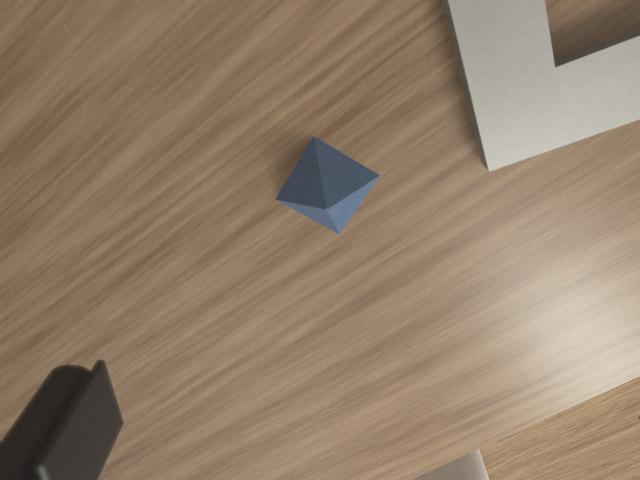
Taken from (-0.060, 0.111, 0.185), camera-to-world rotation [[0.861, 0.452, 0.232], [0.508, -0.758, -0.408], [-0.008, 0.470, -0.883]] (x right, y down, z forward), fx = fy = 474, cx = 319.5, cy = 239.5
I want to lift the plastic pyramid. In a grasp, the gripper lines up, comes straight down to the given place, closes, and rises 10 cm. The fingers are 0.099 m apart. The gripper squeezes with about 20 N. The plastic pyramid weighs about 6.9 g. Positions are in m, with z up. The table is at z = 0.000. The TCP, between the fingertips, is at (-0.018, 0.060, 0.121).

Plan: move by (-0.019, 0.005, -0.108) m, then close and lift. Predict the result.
The fingers miss it, and close on air.

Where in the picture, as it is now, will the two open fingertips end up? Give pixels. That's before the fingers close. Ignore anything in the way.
(182, 146) and (448, 141)

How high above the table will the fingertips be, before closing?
0.012 m
